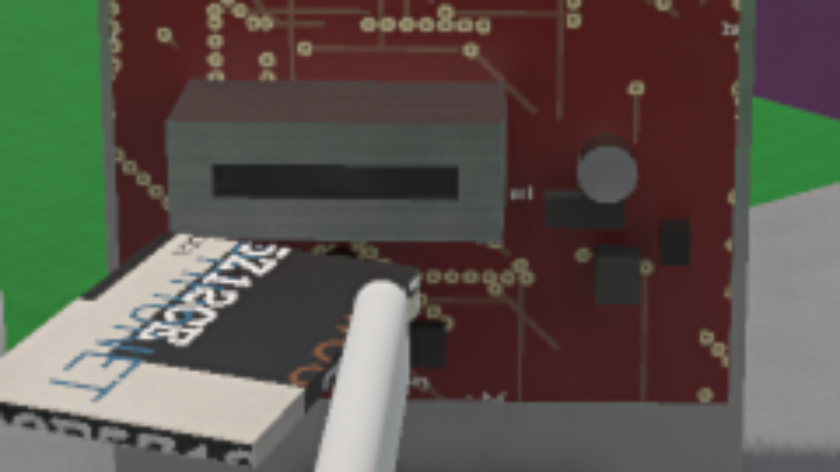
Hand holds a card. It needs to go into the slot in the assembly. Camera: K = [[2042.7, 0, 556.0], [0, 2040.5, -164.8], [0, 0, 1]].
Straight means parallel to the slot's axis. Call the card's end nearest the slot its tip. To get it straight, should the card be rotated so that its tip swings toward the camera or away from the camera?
Away from the camera
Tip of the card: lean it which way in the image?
Left
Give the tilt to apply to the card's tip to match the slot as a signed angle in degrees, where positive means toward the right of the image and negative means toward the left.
-16°
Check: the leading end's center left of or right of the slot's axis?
Left
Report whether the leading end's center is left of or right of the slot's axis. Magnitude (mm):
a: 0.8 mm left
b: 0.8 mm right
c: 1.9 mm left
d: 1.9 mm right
c
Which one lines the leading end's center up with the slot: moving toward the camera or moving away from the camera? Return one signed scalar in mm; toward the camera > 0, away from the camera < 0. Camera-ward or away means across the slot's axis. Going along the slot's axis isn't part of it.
-6.0
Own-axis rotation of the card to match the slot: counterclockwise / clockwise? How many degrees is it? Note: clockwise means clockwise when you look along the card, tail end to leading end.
0°
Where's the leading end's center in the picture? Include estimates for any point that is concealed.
[289, 259]
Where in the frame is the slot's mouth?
[335, 182]
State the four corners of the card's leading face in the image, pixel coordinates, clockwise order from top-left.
[164, 230], [418, 266], [418, 289], [165, 253]
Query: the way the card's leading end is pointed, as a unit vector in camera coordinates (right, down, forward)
[0.30, -0.19, 0.94]
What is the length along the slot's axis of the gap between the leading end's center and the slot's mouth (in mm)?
34.7 mm
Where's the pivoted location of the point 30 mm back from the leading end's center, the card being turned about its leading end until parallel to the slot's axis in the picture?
[234, 426]
